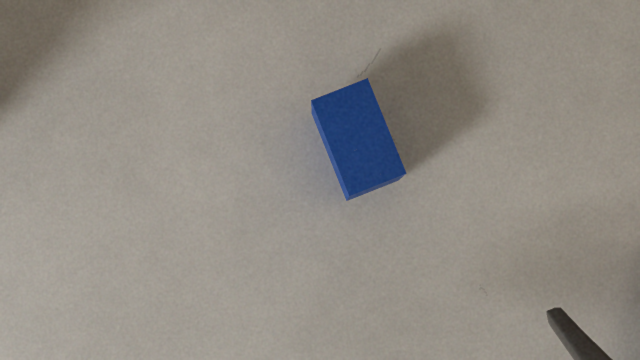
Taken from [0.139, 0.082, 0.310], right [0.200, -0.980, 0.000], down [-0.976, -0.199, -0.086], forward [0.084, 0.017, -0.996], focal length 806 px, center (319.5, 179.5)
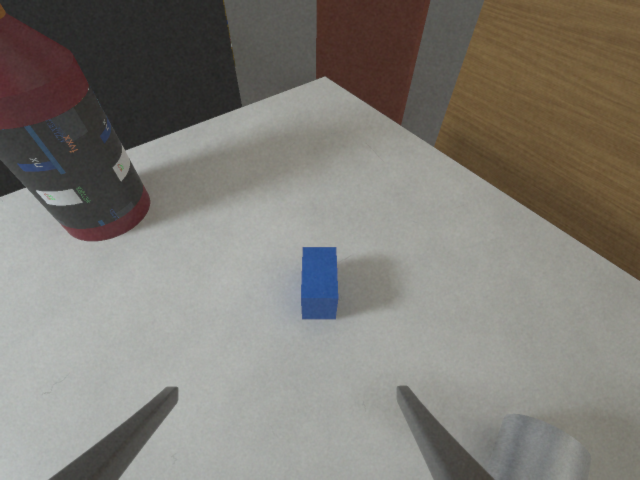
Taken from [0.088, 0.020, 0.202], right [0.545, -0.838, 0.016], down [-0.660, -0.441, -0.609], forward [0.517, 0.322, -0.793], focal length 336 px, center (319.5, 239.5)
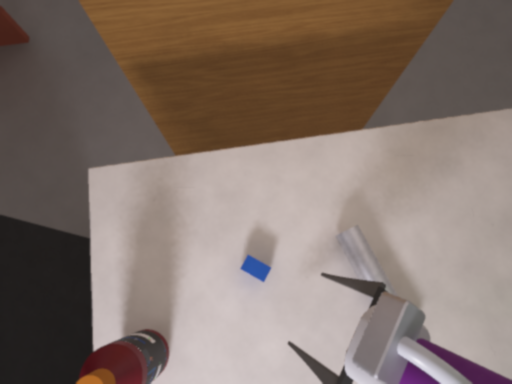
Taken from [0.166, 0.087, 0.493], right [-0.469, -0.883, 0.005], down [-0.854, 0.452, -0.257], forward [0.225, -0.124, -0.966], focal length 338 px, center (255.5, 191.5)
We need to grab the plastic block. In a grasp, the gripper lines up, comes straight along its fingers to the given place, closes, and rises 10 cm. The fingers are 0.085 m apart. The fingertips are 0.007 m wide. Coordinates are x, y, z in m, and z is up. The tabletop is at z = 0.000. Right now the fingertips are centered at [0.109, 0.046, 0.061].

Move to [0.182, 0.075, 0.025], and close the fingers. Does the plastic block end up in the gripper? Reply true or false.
true

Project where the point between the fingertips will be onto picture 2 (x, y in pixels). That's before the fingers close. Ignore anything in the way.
[322, 274]

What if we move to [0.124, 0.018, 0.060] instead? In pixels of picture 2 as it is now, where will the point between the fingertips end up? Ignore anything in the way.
[369, 400]
